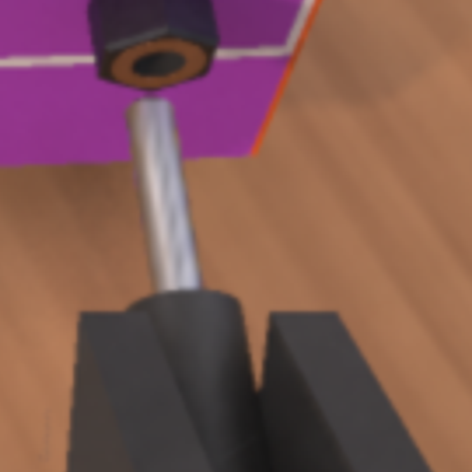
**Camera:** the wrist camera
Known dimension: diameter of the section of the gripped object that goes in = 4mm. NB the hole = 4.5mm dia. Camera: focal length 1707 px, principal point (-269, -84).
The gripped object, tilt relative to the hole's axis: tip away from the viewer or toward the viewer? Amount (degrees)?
0.8° away
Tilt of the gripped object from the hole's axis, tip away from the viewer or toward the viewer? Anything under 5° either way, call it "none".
none
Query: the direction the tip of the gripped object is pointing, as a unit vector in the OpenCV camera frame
[0.00, -0.81, 0.58]
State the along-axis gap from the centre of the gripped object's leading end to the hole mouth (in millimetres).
2.9
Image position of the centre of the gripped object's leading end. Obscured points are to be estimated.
(147, 104)
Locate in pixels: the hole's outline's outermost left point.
(130, 68)
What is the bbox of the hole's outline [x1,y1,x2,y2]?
[130, 50, 186, 77]
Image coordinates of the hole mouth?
(158, 64)
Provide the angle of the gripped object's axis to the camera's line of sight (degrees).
61.5
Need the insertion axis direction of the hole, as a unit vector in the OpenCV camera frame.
[-0.02, -0.82, 0.58]
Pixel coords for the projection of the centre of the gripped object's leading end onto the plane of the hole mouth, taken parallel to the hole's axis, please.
(142, 73)
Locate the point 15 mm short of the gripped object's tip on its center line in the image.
(175, 275)
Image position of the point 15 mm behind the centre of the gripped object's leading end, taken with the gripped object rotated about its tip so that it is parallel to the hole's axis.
(178, 276)
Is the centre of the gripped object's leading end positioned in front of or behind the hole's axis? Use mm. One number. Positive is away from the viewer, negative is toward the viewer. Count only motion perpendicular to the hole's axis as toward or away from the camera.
1.1
